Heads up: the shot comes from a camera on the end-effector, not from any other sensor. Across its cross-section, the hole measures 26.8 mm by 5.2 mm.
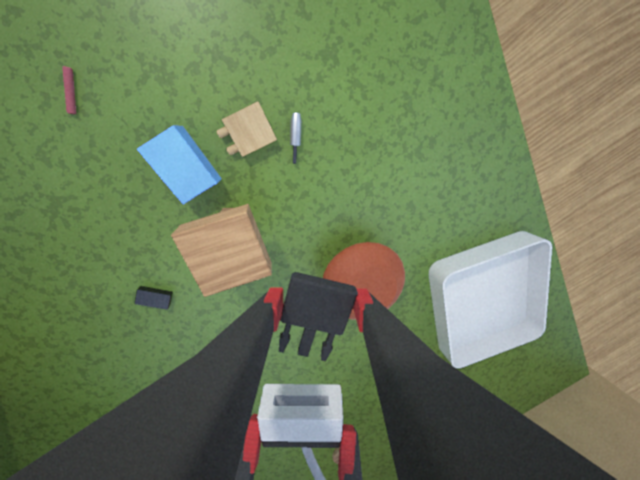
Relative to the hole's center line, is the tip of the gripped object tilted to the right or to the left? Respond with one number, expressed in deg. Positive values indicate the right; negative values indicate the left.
-15
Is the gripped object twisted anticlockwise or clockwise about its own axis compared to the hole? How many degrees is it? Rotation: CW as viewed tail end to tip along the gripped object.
0°
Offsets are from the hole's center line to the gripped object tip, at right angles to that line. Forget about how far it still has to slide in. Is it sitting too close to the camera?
No
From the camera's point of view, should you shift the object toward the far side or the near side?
The near side
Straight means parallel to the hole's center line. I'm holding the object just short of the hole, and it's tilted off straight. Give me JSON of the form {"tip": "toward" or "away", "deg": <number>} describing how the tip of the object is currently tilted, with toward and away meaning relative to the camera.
{"tip": "toward", "deg": 6}
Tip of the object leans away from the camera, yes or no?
No
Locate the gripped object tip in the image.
(302, 353)
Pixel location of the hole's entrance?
(301, 400)
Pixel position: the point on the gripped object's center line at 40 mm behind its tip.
(324, 283)
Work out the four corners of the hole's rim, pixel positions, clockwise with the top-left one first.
(274, 395), (329, 395), (329, 406), (272, 405)
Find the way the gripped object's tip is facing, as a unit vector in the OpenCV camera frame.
[-0.27, 0.90, 0.33]
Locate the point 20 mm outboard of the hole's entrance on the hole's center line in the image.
(300, 373)
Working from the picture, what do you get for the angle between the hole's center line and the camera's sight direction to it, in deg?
32°
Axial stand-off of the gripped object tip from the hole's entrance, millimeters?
18.0 mm
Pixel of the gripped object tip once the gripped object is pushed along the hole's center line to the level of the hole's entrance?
(303, 377)
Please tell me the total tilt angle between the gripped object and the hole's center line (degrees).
16°
